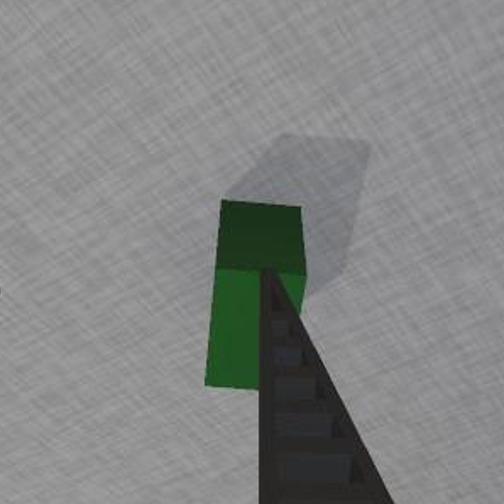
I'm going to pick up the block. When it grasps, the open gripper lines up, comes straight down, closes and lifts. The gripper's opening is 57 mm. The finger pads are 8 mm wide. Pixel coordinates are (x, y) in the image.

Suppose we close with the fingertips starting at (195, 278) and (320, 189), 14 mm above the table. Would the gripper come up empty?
Yes
